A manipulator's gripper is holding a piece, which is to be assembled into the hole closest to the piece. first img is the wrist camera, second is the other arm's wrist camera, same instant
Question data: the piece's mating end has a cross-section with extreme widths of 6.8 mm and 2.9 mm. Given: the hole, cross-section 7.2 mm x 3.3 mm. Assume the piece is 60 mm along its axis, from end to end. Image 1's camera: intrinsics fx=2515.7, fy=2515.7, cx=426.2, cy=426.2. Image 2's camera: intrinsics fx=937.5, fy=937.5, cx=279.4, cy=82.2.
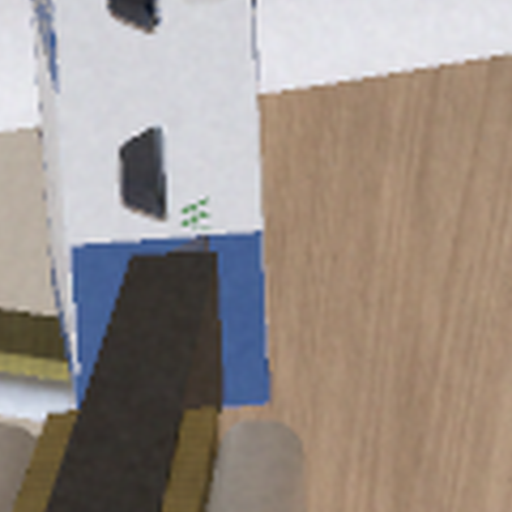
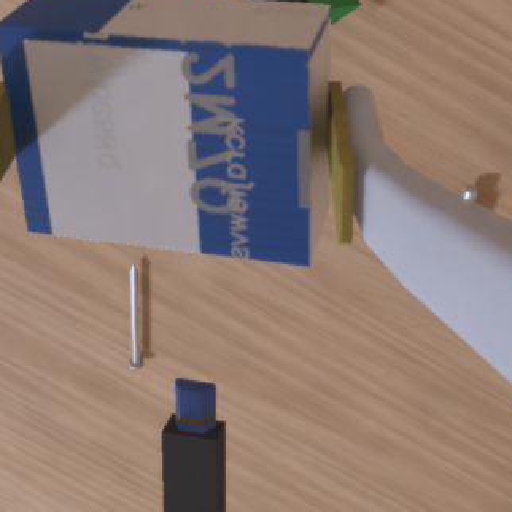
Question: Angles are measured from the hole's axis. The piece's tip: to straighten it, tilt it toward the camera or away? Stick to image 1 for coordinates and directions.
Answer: Toward, by 4°.
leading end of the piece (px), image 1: (188, 285)
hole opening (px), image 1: (143, 174)
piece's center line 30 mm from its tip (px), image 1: (141, 470)
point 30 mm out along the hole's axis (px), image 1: (189, 309)
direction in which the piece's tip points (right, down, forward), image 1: [-0.01, -0.37, 0.93]
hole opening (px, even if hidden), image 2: (169, 224)
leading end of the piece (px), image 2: (193, 385)
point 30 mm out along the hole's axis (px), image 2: (182, 382)
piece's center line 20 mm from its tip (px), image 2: (194, 493)
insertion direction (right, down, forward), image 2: [-0.02, -0.90, -0.44]
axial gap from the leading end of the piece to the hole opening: 3.03 cm
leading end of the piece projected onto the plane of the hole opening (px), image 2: (180, 226)
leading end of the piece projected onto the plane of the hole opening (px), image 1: (141, 151)
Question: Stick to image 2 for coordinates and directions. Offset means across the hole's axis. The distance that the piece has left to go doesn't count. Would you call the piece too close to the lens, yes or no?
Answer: Yes
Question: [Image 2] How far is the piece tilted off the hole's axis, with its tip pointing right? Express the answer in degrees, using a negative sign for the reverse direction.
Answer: 3
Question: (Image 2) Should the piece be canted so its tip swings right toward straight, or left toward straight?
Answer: Left
